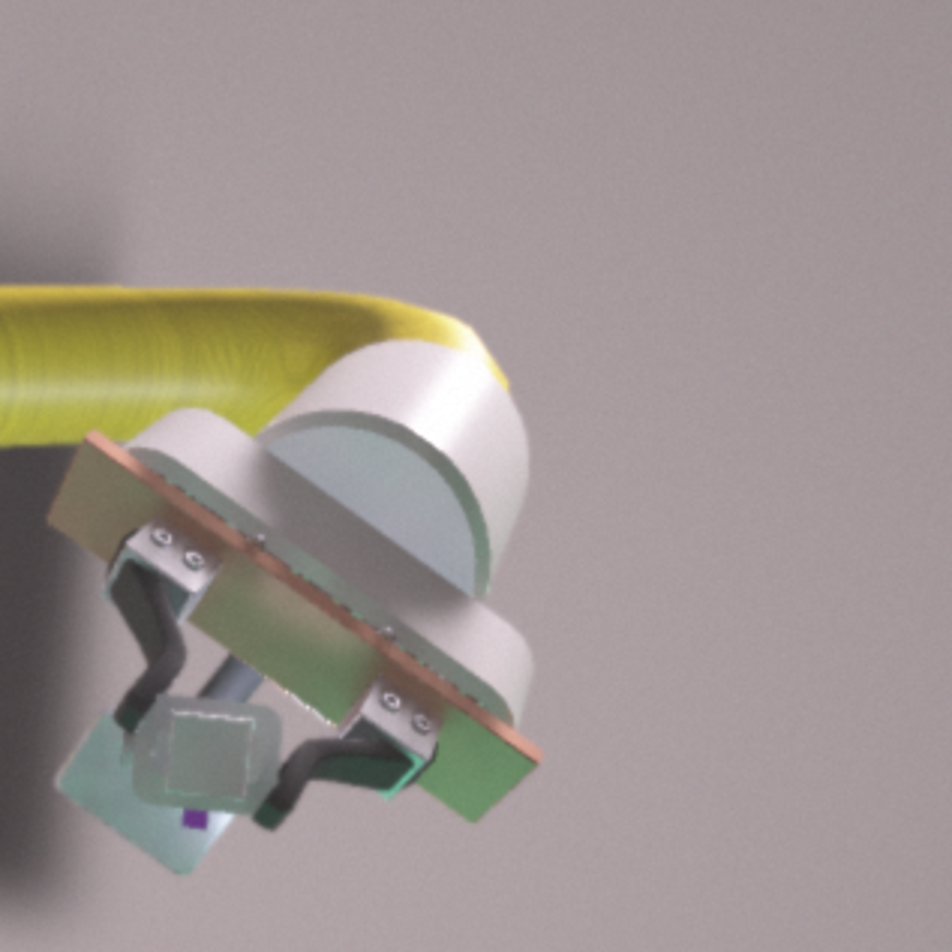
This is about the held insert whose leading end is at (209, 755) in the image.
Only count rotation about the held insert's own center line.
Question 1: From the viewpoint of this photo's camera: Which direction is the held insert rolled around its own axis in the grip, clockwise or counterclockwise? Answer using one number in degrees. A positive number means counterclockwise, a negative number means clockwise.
29
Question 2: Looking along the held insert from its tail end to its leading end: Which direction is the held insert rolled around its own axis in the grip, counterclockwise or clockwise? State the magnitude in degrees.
29° clockwise
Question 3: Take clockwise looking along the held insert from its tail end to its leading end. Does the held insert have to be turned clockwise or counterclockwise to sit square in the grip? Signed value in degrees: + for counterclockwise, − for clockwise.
29
